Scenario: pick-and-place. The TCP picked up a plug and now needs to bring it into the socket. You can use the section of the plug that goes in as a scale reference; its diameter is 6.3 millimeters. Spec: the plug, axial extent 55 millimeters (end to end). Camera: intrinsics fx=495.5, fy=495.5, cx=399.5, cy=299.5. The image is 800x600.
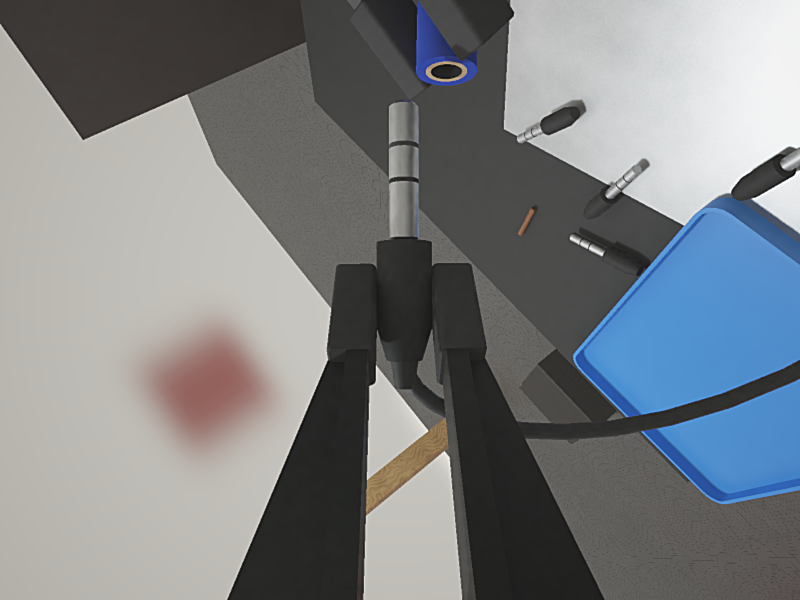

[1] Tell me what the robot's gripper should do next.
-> Shift the plug 9 mm right and 5 mm farther from the camera. Then guide it straight in.
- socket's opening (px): (446, 71)
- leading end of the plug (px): (403, 103)
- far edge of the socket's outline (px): (445, 79)
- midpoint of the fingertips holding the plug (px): (403, 283)
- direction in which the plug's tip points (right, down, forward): [0.00, -1.00, 0.00]
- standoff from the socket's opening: 9 mm
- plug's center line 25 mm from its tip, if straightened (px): (401, 218)
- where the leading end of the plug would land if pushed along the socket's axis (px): (404, 60)
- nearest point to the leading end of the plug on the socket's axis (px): (445, 112)
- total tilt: 2 deg
